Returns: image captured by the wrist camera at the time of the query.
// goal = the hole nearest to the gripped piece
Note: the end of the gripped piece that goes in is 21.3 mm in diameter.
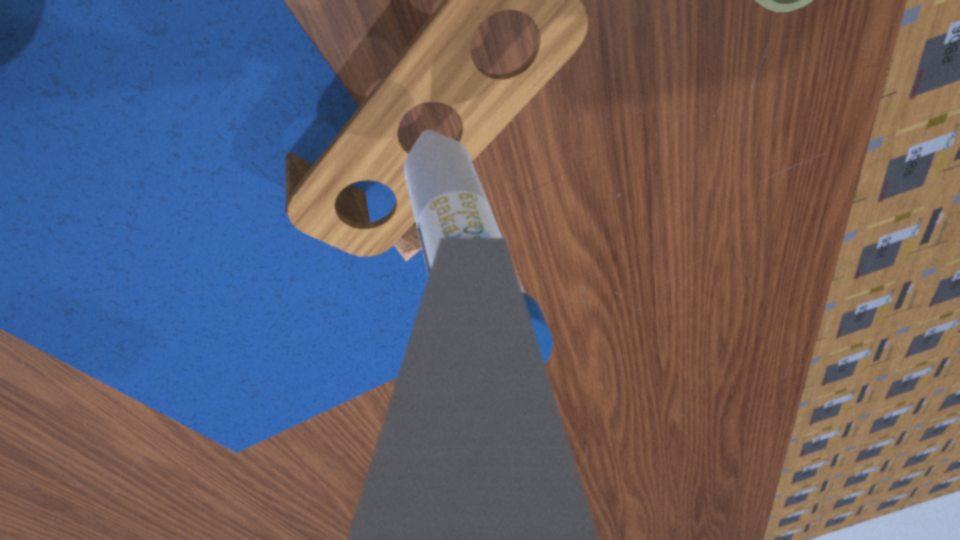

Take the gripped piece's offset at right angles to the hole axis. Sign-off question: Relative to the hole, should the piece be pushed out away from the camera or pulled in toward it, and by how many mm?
Out away from the camera, 6.1 mm

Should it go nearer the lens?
No

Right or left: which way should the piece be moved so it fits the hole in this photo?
right

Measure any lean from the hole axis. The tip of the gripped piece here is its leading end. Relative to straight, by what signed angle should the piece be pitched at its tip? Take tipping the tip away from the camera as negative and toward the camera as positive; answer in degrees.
+3°

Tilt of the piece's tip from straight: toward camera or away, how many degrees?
Away, 3°
